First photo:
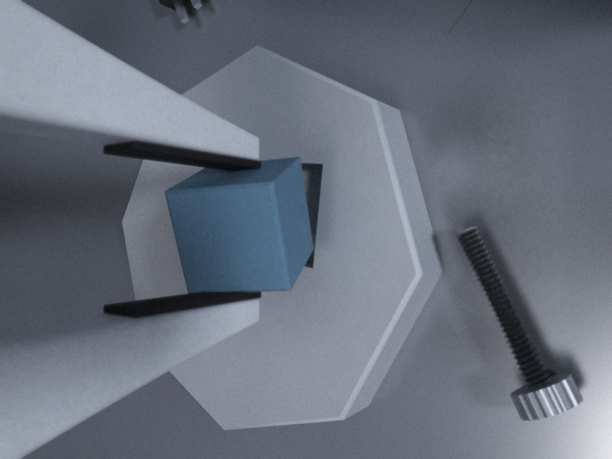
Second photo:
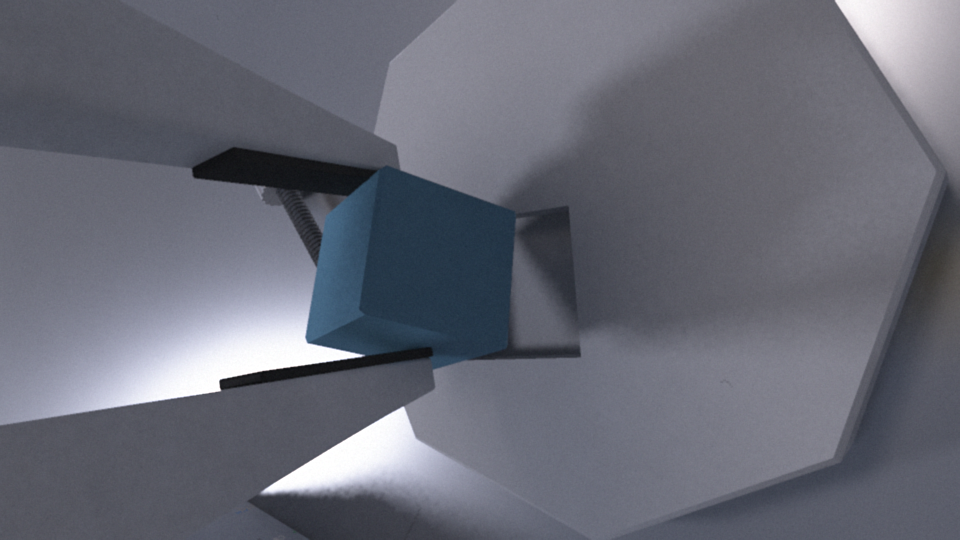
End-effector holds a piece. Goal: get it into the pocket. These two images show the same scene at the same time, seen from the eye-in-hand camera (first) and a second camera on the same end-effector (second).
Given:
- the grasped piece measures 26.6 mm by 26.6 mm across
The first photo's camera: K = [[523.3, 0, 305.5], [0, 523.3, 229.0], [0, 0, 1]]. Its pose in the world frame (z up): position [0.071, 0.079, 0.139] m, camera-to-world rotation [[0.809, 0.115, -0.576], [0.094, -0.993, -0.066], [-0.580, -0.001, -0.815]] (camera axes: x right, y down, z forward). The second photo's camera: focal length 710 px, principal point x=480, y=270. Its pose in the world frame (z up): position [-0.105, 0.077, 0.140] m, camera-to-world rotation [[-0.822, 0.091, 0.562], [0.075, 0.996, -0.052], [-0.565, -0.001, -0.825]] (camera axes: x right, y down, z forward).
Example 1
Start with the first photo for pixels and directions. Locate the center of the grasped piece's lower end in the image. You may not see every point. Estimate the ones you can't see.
x=262, y=206
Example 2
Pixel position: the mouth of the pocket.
x=277, y=211
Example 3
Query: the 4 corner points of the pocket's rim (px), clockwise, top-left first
x=244, y=159, x=323, y=163, x=312, y=268, x=236, y=253
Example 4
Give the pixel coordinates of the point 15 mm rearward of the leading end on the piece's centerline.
x=245, y=223
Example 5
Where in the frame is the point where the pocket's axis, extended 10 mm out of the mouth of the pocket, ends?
x=255, y=210
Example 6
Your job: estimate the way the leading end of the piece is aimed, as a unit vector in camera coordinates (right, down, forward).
[0.21, -0.33, 0.92]
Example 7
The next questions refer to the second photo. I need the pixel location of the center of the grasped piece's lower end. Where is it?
x=475, y=295
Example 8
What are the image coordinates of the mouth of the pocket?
x=510, y=287
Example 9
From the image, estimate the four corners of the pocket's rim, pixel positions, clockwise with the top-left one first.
x=447, y=224, x=568, y=205, x=581, y=357, x=457, y=360
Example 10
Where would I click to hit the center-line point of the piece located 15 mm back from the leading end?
x=407, y=276
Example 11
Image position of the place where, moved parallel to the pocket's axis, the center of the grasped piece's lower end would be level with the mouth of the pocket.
x=501, y=293
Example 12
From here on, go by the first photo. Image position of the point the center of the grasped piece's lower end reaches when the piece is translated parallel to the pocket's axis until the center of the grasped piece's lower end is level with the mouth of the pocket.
x=283, y=207
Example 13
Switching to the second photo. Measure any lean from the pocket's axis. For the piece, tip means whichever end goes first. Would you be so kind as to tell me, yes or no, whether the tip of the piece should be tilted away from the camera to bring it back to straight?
Yes
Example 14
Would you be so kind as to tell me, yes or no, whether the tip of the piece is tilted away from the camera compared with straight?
No
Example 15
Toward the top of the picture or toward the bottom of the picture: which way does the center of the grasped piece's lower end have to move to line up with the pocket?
Up
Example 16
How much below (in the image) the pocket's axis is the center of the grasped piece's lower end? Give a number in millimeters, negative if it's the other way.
1.4
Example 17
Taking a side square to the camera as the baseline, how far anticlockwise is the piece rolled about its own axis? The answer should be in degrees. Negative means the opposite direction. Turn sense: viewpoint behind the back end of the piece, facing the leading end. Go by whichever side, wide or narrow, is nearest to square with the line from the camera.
21
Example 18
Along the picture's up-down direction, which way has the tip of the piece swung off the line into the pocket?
Downward
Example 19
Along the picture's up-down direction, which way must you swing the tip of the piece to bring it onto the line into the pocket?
Upward
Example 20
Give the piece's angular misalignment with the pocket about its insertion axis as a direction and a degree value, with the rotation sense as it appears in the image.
anticlockwise 7 deg
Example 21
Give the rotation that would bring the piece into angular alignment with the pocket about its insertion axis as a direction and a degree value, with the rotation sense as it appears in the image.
clockwise 7 deg
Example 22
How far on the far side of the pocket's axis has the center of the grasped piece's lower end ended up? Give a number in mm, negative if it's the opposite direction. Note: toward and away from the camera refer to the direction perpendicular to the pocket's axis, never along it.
2.1
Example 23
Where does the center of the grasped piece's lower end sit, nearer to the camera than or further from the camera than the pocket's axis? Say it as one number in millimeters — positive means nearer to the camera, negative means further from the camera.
-2.1
